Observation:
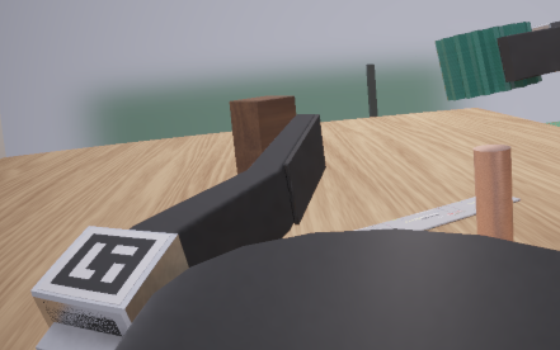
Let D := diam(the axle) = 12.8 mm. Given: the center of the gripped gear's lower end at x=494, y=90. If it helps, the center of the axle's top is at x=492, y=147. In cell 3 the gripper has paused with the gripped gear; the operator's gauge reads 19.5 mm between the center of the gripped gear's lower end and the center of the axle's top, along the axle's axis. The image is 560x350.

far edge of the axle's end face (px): x=492, y=144
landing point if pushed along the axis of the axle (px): x=497, y=148
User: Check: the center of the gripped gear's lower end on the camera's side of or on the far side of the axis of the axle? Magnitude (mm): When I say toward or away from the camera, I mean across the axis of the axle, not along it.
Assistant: Hard to tell from this view: probably between 6 mm to the camera's side and 5 mm to the far side. A closer look or another angle would help.
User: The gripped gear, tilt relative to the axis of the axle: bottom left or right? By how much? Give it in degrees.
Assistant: 9 deg right
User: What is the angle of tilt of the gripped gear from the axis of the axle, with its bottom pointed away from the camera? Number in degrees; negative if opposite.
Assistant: -1
